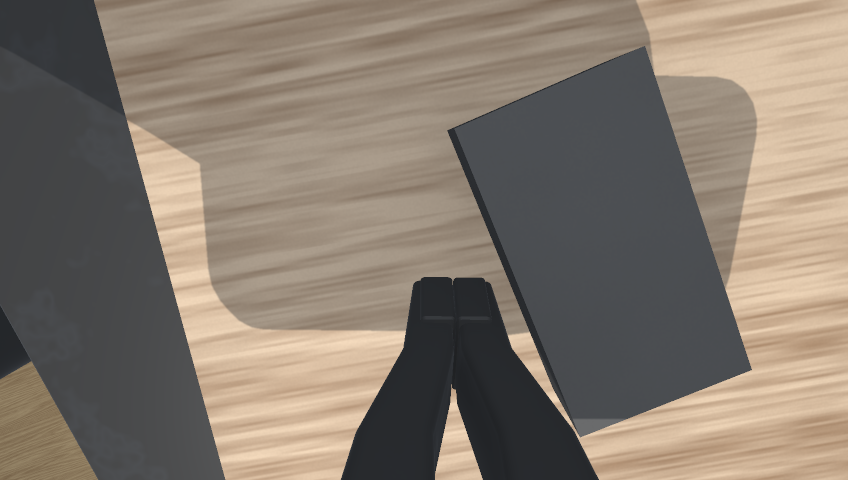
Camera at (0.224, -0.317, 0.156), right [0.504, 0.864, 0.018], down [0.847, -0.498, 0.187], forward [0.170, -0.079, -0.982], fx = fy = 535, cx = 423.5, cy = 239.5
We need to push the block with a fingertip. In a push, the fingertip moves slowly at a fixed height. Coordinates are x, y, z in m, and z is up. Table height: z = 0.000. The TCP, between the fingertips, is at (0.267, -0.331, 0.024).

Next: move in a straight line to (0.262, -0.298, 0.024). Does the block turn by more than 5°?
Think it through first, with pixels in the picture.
The push goes from (450, 313) to (551, 231).
In the picture, it goes mostly right.
The center of mass is at (591, 244). Projected to the push's height, it's at (604, 251).
The push's line passes above the center of mass.
Pushing right, above the center of mass, turns it clockwise.
Answer: Yes.

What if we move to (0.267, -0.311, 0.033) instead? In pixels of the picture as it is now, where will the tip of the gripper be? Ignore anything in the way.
(523, 285)
